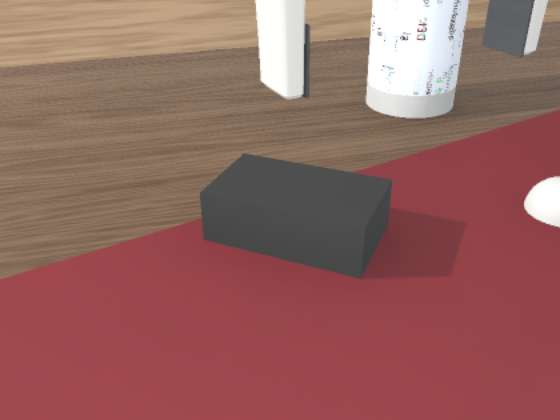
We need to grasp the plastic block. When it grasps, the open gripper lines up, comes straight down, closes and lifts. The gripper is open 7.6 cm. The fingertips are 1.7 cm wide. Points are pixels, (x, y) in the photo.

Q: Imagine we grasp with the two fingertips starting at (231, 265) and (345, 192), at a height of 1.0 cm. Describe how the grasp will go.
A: It's held firmly, and lifts cleanly.
